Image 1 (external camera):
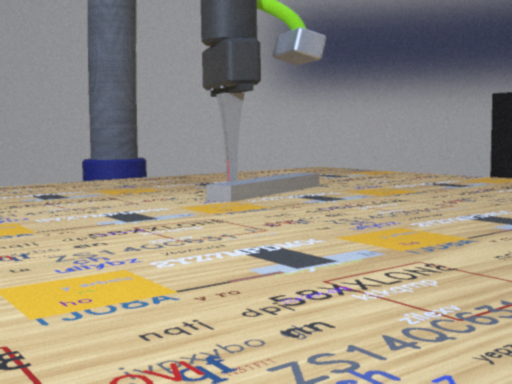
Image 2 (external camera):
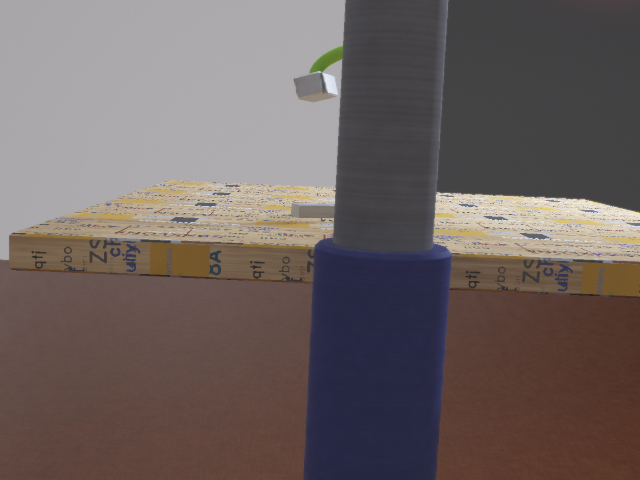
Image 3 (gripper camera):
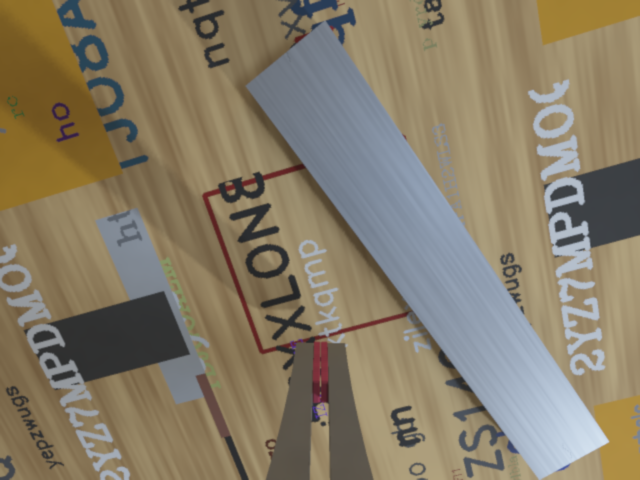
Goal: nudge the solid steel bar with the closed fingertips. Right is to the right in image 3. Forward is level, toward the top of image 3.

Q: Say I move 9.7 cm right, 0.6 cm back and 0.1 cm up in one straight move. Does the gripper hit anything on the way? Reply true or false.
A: true

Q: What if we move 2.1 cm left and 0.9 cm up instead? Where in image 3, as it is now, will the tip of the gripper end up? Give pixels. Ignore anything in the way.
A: (250, 365)
